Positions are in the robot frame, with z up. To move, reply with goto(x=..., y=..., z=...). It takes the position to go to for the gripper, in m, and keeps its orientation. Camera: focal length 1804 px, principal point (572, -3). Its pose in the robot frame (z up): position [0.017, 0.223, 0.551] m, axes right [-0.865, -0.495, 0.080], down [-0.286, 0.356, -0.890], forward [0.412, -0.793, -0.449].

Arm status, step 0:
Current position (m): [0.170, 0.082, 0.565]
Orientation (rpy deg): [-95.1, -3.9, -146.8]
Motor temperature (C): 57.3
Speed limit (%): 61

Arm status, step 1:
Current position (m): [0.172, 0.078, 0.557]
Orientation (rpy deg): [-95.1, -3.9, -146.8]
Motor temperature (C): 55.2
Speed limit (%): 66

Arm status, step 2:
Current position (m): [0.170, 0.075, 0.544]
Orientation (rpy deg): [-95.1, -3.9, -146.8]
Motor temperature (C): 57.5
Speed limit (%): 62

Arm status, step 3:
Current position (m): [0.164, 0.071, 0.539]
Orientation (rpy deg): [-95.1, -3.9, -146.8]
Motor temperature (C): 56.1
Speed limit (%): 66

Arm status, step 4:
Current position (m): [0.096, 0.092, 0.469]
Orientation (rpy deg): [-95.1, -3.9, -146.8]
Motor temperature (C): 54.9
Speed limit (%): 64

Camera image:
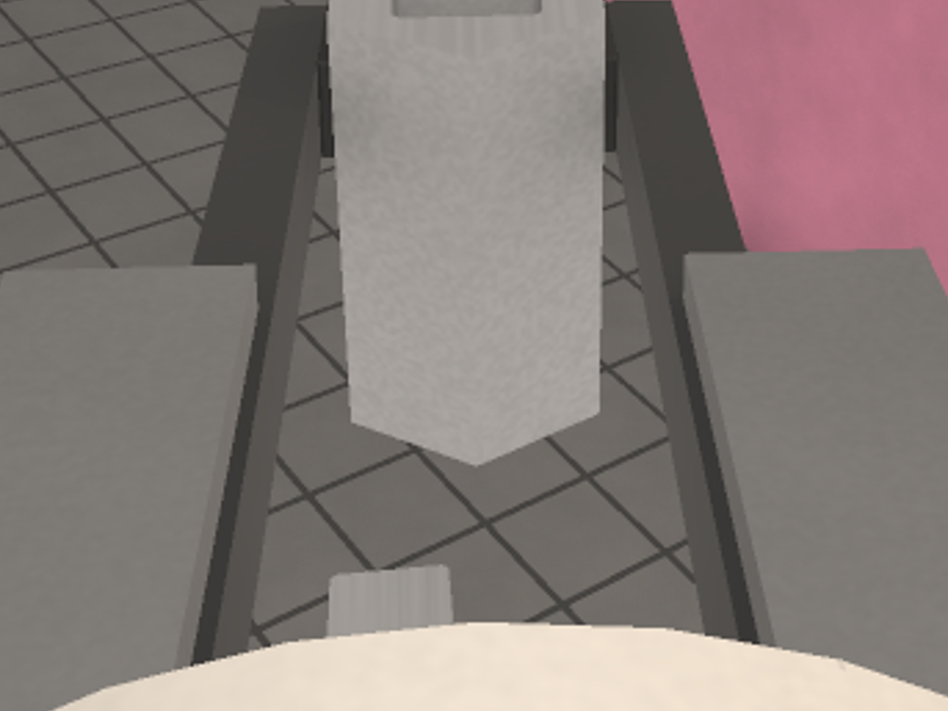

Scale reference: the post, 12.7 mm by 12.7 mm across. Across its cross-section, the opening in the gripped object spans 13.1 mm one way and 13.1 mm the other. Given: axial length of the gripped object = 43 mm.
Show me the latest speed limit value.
64%

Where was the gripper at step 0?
[0.170, 0.082, 0.565]

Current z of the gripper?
0.469 m

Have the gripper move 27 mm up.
goto(x=0.096, y=0.092, z=0.496)
